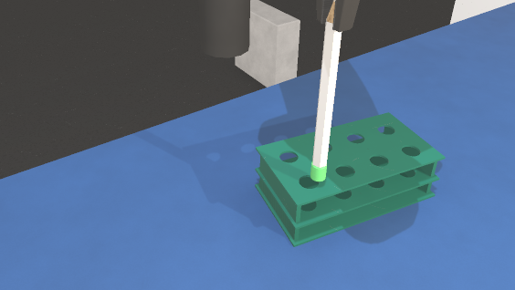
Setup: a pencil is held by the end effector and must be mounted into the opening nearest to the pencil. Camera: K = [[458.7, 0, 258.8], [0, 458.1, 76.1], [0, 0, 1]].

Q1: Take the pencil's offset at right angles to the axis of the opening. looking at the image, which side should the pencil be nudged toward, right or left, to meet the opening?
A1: left
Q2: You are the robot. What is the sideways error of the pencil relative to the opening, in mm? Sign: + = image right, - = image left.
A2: +5.2 mm
